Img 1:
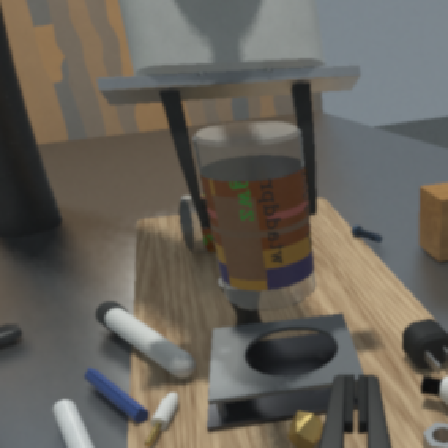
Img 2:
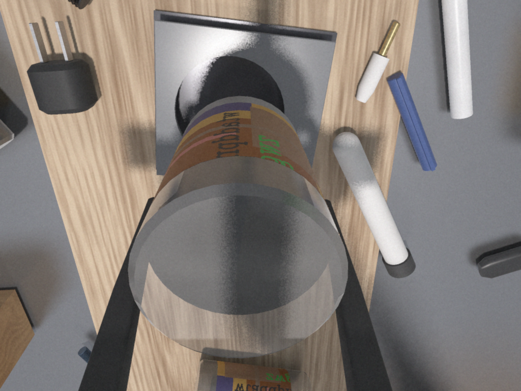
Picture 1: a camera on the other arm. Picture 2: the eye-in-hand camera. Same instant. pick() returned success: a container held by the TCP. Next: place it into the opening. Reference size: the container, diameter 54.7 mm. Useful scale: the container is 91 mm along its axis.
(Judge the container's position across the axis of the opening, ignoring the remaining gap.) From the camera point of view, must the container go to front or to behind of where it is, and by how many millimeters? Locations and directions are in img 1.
To front, 8 mm

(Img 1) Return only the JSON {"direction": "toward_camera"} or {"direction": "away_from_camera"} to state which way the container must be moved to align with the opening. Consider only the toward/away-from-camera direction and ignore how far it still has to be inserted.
{"direction": "toward_camera"}

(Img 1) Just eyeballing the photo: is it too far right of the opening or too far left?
It's too far left.
